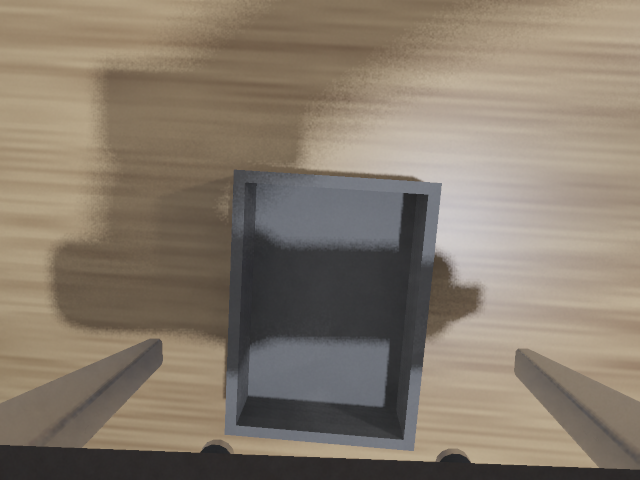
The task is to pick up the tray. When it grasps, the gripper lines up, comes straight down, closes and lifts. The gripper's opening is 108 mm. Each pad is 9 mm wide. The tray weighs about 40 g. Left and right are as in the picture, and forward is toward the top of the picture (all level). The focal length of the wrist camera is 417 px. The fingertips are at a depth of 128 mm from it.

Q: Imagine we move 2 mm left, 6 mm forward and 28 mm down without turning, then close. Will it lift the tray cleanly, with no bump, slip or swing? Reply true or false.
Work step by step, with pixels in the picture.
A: Open fingertips: [186, 307] and [478, 314]
Their height above the table: 12 mm
Way in: clear.
The fingers overlap it by 11 mm from their tips.
Width at the pads: 68 mm
Once gripped, the pads press on it head-on.
Weight: about 40 g
Center of mass: [328, 303], 3 mm horizontally from the middle of where it's gripped
The pads can hold that.
Answer: true
